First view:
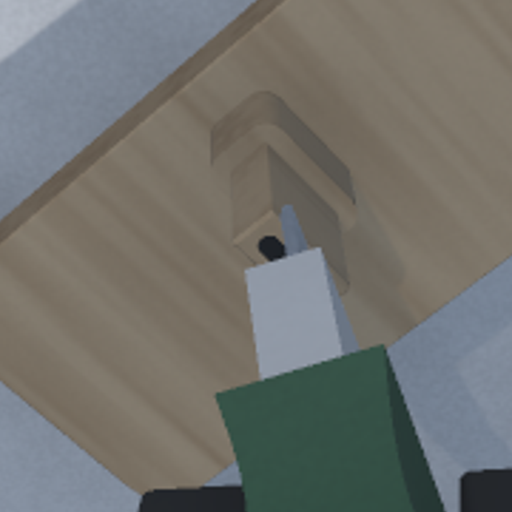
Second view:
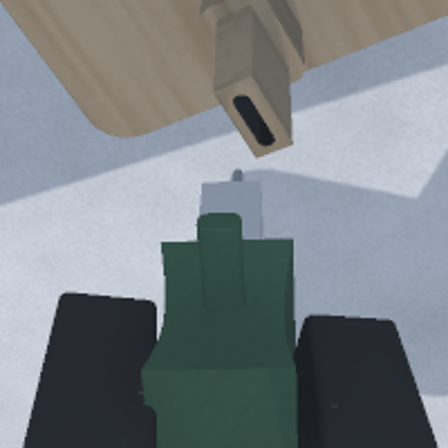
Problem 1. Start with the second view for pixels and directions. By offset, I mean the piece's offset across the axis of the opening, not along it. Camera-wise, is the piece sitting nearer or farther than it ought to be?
farther
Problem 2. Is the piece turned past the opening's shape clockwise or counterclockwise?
clockwise
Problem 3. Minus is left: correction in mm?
1.7 mm
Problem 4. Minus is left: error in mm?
-1.7 mm
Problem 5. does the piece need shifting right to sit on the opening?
yes
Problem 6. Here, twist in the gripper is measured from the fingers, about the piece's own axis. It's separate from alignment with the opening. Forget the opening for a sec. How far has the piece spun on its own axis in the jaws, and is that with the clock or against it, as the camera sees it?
12 degrees against the clock
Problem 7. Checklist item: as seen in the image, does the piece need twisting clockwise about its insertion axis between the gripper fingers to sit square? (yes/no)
Yes
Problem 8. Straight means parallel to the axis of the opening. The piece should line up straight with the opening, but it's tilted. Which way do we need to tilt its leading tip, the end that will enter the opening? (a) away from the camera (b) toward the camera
b
